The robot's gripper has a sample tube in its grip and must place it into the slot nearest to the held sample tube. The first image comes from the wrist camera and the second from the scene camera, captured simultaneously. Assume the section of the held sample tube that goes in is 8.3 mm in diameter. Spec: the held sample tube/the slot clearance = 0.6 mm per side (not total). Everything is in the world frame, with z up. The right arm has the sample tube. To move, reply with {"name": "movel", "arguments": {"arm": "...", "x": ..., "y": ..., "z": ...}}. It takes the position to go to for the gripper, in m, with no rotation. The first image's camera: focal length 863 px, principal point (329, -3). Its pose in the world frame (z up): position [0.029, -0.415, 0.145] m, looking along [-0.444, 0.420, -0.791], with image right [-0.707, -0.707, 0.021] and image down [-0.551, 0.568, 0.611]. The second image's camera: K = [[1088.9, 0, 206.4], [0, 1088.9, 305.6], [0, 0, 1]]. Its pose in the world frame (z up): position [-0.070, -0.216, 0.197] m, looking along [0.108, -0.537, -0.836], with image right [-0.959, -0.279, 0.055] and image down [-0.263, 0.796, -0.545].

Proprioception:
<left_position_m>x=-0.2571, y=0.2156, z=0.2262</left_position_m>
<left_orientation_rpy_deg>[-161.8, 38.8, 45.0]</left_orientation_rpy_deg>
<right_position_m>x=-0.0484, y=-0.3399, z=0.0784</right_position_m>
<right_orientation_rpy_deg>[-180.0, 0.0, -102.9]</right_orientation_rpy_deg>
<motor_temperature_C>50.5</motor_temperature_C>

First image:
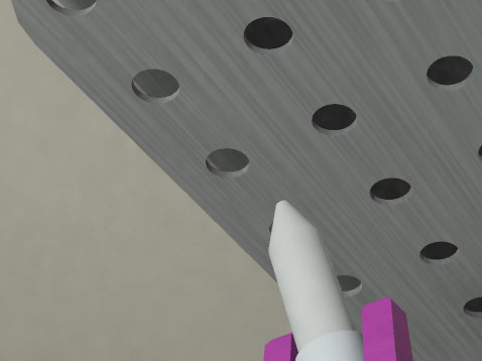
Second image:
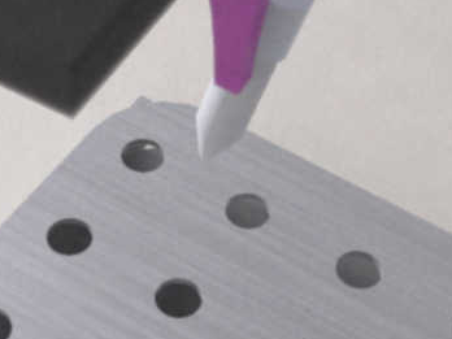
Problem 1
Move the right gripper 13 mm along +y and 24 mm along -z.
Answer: {"name": "movel", "arguments": {"arm": "right", "x": -0.0484, "y": -0.3269, "z": 0.0544}}

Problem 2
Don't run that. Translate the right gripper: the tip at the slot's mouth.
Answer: {"name": "movel", "arguments": {"arm": "right", "x": -0.0458, "y": -0.3373, "z": 0.0377}}
